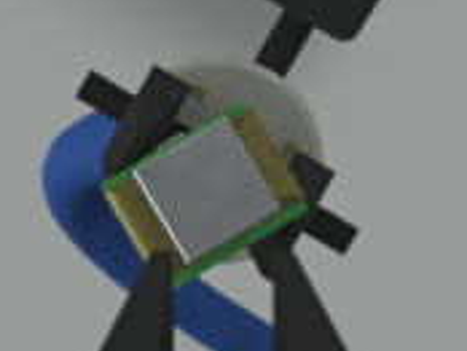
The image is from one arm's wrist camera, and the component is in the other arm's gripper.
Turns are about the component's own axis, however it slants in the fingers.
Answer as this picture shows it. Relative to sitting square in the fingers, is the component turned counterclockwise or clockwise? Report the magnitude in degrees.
Clockwise, 29°
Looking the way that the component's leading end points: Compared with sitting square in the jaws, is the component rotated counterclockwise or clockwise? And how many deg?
Counterclockwise, 29°
